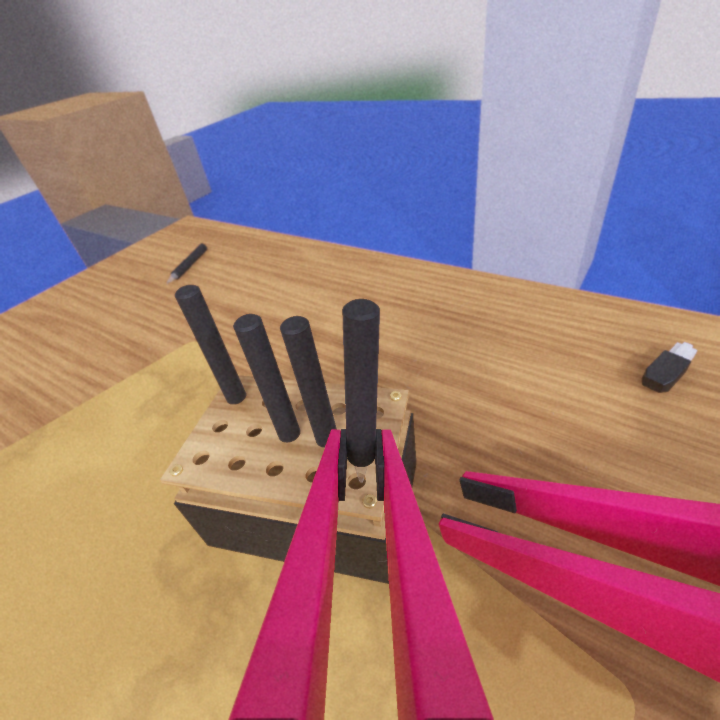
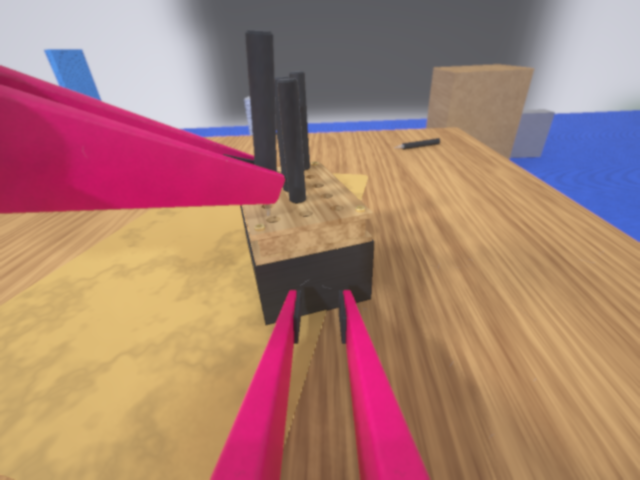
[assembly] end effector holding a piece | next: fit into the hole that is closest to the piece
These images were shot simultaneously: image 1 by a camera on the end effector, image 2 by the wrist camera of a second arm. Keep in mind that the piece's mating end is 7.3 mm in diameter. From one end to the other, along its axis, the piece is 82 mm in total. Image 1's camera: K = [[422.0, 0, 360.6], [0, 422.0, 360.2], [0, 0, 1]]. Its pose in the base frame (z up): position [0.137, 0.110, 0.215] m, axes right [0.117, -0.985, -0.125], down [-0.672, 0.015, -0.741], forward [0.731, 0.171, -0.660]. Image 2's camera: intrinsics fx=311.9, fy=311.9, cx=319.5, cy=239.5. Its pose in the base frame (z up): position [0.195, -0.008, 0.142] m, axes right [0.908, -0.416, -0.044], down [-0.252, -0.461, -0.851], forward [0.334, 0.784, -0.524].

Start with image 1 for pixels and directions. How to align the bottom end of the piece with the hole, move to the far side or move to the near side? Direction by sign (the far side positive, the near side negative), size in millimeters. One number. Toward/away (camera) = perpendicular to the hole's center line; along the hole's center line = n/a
3.7

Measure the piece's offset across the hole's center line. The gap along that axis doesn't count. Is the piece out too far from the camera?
No

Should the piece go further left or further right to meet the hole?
left

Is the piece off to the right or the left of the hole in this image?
The right

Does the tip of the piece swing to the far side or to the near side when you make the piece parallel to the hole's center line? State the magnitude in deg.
1 degree to the far side

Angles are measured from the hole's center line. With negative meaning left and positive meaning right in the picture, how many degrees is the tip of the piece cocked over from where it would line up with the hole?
-8°
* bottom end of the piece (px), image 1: [361, 481]
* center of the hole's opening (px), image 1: [356, 480]
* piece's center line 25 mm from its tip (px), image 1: [361, 440]
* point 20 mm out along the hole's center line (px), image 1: [349, 452]
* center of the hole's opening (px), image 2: [273, 219]
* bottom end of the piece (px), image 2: [268, 215]
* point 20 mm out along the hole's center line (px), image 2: [268, 185]
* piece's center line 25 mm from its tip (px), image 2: [266, 171]
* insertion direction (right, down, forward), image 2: [0.04, 0.85, 0.52]
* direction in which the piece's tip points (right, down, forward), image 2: [-0.06, 0.80, 0.60]
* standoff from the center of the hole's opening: 4.7 mm
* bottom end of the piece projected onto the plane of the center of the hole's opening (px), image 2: [269, 222]
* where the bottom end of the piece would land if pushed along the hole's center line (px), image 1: [362, 487]

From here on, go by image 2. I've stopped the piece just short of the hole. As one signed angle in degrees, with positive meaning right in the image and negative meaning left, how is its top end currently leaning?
5°

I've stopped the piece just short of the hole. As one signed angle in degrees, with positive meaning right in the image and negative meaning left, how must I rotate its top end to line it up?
-5°
